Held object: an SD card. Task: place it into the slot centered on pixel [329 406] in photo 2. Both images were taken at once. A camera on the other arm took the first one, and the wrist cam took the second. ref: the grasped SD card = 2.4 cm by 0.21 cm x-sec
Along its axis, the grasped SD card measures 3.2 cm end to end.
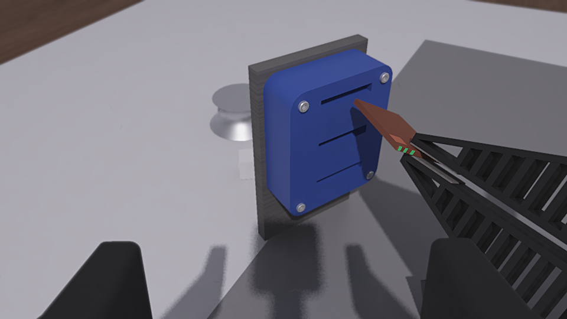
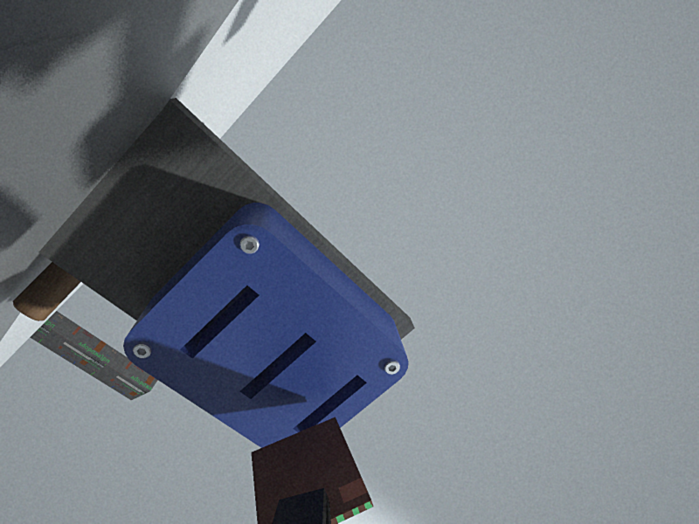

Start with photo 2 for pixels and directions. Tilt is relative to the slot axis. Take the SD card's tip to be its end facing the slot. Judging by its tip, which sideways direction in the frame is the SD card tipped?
Left

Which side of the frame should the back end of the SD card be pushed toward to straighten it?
Left

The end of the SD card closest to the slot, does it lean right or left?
It leans left.

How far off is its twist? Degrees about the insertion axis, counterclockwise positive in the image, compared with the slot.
-29

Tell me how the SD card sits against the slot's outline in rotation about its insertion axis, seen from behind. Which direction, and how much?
Clockwise, 29 degrees

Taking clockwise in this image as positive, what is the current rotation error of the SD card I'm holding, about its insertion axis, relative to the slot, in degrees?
+29°

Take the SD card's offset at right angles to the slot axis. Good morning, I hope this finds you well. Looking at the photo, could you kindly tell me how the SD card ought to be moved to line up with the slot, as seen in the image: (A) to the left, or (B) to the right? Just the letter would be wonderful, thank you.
B

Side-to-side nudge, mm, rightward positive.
9.8 mm

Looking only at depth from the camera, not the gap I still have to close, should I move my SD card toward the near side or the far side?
Toward the near side.

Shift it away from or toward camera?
Toward

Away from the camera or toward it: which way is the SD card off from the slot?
away

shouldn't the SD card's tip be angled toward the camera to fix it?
yes

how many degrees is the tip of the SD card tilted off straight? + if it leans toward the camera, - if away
-11°

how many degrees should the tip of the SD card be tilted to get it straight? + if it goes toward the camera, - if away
+11°
